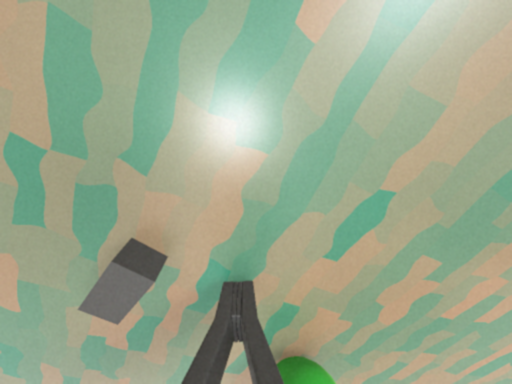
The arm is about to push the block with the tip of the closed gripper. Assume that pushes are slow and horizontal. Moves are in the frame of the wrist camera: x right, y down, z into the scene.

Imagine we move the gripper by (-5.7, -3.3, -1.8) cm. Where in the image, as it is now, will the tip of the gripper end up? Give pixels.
(133, 250)

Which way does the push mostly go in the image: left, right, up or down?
left

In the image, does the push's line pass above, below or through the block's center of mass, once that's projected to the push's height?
Above it

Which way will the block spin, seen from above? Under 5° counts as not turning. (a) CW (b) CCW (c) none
b
